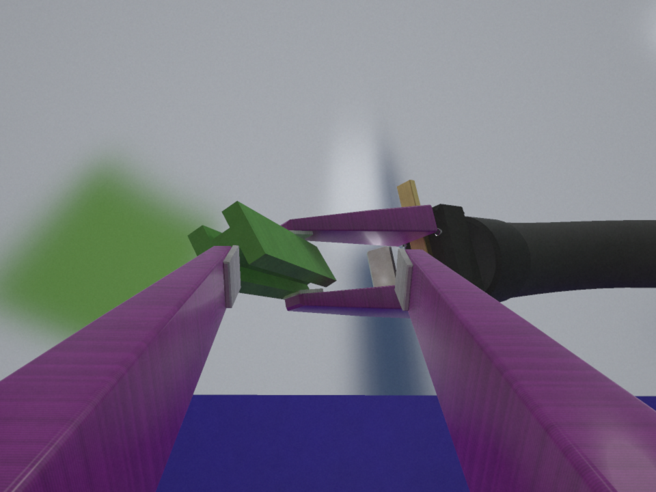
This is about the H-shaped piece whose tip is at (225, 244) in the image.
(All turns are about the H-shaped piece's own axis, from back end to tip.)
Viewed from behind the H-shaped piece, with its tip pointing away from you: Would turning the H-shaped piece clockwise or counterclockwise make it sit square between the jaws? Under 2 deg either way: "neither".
Counterclockwise
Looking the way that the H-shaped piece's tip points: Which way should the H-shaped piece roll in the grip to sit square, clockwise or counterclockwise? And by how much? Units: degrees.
Counterclockwise, 20 deg
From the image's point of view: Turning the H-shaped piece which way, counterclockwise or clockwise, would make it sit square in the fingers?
Clockwise
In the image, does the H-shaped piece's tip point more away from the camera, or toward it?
Toward
